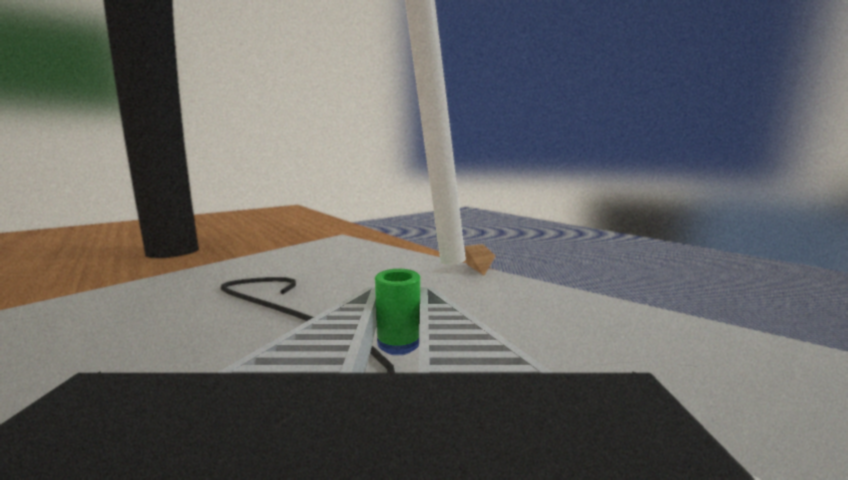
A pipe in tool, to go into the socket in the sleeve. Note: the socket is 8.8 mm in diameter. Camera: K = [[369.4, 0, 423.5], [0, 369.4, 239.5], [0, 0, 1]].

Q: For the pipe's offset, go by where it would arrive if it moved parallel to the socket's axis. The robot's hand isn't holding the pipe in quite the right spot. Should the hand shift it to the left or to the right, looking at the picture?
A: It should shift it to the left.

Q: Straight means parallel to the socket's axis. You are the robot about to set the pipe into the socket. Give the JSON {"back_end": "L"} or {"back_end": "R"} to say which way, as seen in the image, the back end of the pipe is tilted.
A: {"back_end": "L"}

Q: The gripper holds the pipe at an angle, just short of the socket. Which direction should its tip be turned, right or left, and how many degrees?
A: Left, 8 degrees

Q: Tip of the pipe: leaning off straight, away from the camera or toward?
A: Toward

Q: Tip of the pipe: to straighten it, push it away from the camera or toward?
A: Away

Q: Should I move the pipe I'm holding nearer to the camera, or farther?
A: I should move it nearer.

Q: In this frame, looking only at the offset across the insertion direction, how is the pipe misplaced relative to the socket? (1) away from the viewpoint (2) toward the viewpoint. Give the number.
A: 1

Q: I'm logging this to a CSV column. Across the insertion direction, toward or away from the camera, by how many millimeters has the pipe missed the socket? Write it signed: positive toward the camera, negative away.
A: -10.5
